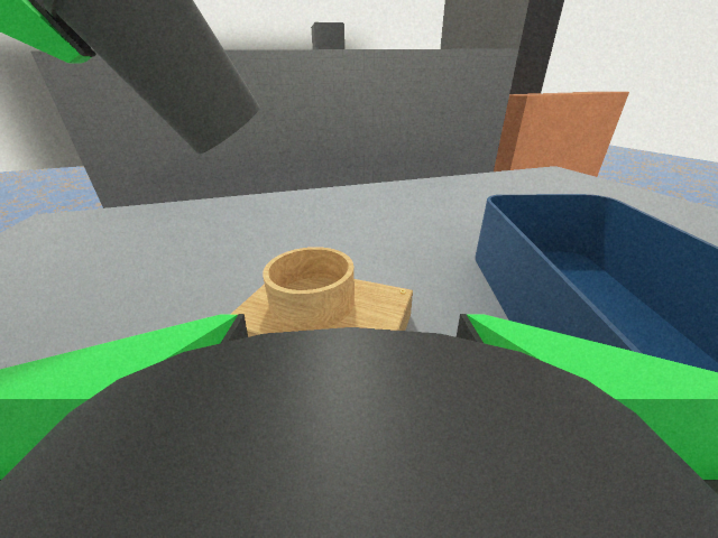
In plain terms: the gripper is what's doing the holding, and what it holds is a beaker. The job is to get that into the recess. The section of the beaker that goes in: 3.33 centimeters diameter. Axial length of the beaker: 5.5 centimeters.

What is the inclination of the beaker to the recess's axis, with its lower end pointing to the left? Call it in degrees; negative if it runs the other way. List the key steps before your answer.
Lower end at (228, 129)
30 mm back along its center line: (169, 55)
If it were straight, that would be at (209, 43)
The difference has a component of 42.5 px to the left
At about 2.9 px/mm, that's 42.5 / 2.9 = 14.7 mm
Its top leans asin(14.7 / 30) = 29° that way, so its lower end points to the right
Answer: -29

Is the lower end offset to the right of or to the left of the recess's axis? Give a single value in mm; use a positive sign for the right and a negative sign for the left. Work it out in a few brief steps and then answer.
Lower end at (228, 129), recess at (308, 267)
Gap along the axis ≈ 75.9 mm
Pushed straight in, it lands at (260, 278)
Its miss has a component of 49.8 px to the left
Scale that way ≈ 1.8 px/mm
Offset = 49.8 / 1.8 = 27.7 mm
Answer: -27.7

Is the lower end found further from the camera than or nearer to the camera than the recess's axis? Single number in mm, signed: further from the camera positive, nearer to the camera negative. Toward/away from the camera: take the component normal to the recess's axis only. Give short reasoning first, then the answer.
Lower end at (228, 129), recess at (308, 267)
Gap along the axis ≈ 75.9 mm
Pushed straight in, it lands at (260, 278)
Its miss has a component of 3.1 px nearer to the camera
Scale that way ≈ 0.89 px/mm
Offset = 3.1 / 0.89 = 3.5 mm
Answer: -3.5

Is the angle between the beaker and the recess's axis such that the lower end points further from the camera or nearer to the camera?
further

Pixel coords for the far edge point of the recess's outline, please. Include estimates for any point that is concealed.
(303, 250)

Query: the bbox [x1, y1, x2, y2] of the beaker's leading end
[197, 106, 259, 154]

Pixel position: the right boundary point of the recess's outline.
(347, 261)

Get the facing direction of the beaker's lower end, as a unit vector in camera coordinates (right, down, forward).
[0.47, 0.63, 0.62]
